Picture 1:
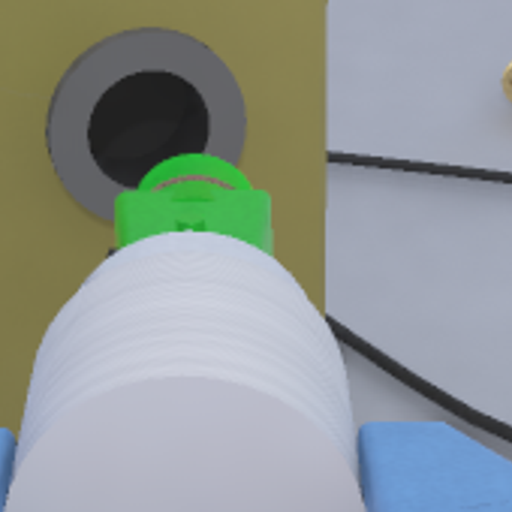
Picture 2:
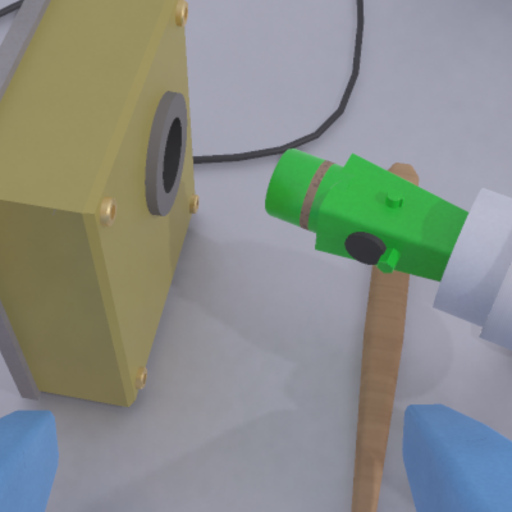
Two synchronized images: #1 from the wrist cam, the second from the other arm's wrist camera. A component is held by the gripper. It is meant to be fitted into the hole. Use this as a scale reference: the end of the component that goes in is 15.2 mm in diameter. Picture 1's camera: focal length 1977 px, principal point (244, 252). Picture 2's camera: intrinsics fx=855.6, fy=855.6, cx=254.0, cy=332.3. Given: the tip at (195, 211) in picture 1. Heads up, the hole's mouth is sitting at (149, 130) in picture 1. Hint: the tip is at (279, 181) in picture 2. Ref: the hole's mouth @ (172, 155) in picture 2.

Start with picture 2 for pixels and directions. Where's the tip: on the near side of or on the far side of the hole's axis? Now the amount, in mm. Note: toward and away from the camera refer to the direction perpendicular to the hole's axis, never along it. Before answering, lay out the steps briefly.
Picture 2: tip at (279, 181), hole at (172, 155)
Picture 1: tip at (195, 211), hole at (149, 130)
Let g be the gap along the axis, d the offset away from picture 2's camera, and s the offset downward in picture 2
s ≈ 1.8 mm
In picture 2 it looks 23.5 mm out along the axis: 0.98 g + 0.21 d = 23.5
In picture 1 it looks 11.1 mm out along the axis: 0.39 g + 0.91 d + 0.13 s = 11.1
Solving: g = 23.6 mm, d = 1.8 mm
Answer: 1.8 mm to the far side
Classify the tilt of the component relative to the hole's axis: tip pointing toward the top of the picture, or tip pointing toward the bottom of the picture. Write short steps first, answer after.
Tip at (279, 181)
30 mm back along its center line: (409, 230)
If it were straight, that would be at (417, 203)
The difference has a component of 27.2 px toward the bottom of the picture
At about 4.8 px/mm, that's 27.2 / 4.8 = 5.7 mm
Its rear end leans asin(5.7 / 30) = 11° that way, so its tip points toward the top of the picture
Answer: up
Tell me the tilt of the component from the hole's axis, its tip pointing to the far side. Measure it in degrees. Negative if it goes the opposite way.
11
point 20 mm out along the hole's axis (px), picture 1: (187, 181)
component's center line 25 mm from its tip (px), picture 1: (192, 291)
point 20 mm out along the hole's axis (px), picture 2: (263, 170)
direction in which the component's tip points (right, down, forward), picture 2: [-0.89, -0.38, 0.23]
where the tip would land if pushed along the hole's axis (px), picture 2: (173, 164)
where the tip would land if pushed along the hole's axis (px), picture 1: (149, 149)
